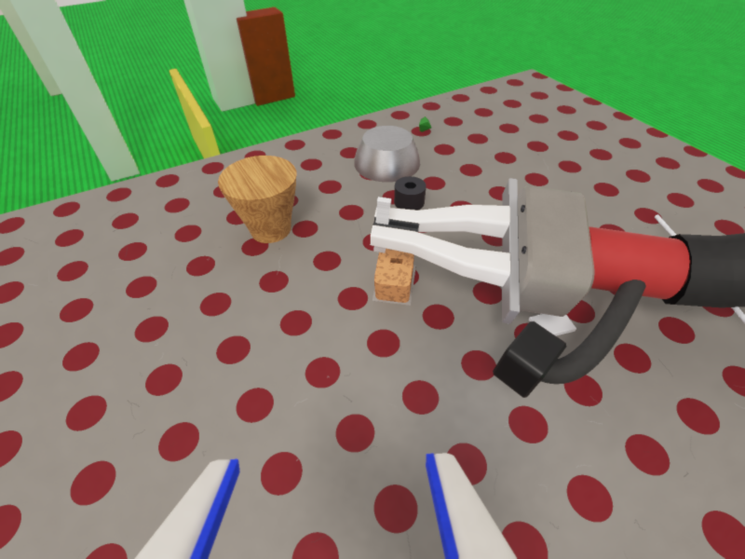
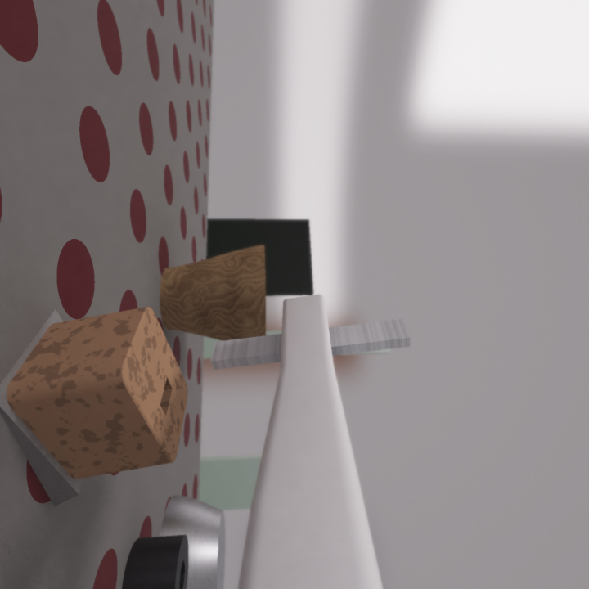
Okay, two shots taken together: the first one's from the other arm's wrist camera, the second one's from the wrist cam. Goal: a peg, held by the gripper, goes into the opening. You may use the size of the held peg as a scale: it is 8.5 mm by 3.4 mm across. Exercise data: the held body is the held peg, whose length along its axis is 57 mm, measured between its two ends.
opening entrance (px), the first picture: (396, 260)
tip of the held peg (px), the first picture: (379, 250)
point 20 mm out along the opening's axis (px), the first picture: (396, 245)
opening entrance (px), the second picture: (166, 396)
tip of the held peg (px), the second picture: (214, 355)
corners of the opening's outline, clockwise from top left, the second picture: (167, 377), (172, 388), (165, 416), (160, 404)
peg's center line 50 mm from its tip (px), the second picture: (382, 335)
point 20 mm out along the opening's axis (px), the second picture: (238, 383)
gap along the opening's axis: 12 mm
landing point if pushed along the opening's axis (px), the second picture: (174, 362)
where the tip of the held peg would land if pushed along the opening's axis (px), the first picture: (380, 259)

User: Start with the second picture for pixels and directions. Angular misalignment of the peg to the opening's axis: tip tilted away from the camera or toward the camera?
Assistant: away

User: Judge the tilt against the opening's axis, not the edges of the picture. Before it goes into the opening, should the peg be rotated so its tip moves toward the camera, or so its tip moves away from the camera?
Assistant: It should be rotated so its tip moves toward the camera.

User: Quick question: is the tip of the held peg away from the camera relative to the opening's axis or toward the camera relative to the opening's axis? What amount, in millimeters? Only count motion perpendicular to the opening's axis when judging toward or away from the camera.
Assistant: away, 9 mm

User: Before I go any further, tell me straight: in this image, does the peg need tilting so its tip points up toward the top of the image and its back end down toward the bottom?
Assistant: No

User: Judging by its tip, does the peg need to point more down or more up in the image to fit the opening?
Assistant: down

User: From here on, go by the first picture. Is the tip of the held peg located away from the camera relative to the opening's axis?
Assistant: yes

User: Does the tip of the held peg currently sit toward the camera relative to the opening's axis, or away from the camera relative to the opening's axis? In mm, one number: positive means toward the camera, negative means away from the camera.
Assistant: -2
